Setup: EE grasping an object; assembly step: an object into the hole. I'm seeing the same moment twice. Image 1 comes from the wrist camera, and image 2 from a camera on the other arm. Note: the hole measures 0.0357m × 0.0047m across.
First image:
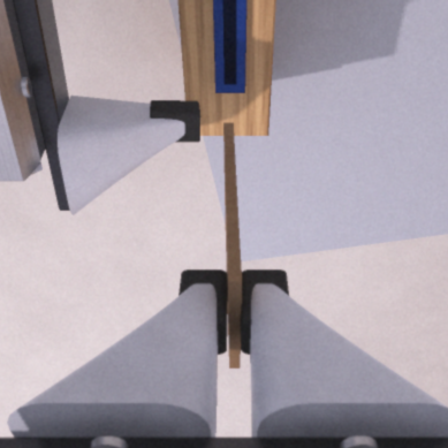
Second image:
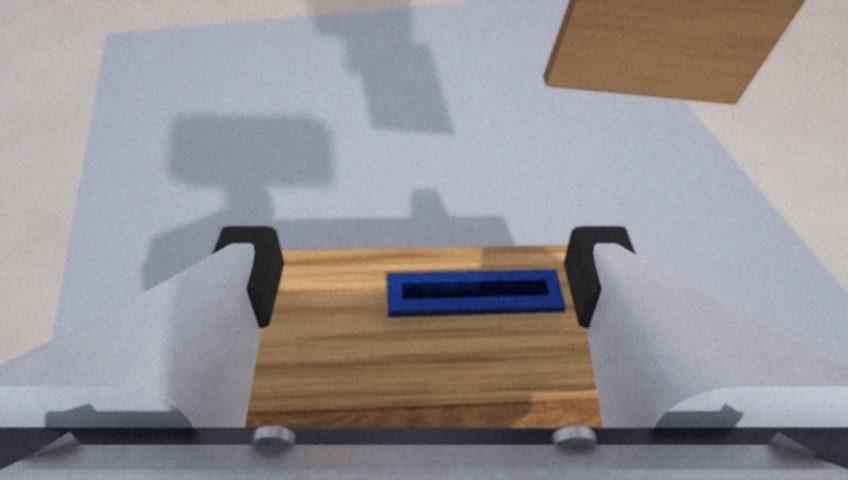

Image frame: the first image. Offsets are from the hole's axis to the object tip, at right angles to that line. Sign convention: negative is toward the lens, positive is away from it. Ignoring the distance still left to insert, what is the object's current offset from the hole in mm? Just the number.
21.3
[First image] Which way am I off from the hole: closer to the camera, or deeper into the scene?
Deeper into the scene.
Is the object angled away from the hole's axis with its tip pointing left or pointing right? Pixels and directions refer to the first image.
Left
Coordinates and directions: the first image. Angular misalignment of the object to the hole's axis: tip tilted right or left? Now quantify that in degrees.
3° left
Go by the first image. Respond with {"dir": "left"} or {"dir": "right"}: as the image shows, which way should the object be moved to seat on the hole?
{"dir": "left"}
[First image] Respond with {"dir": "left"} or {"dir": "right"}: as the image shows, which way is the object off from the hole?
{"dir": "right"}
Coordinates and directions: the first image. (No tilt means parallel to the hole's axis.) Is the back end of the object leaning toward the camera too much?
No
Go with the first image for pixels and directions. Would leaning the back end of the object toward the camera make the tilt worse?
No
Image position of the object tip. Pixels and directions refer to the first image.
[228, 174]
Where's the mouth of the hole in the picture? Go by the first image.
[230, 32]
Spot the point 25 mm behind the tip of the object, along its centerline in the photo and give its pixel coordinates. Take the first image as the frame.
[231, 234]
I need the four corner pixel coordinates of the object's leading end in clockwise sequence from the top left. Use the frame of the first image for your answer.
[223, 122], [233, 122], [233, 217], [225, 217]
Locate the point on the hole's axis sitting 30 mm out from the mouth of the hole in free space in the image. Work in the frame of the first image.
[228, 64]
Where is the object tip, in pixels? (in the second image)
[640, 91]
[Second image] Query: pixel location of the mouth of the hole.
[475, 289]
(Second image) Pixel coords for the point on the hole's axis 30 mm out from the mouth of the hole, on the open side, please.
[492, 205]
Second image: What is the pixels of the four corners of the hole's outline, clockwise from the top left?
[401, 283], [546, 279], [549, 295], [402, 299]
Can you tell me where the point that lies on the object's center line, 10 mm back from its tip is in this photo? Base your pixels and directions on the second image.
[668, 36]
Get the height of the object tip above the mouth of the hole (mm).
57.2
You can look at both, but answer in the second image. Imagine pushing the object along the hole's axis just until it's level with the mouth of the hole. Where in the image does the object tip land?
[561, 285]
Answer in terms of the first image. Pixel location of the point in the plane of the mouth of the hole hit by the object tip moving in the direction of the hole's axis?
[231, 93]
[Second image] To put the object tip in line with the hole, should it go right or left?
Left
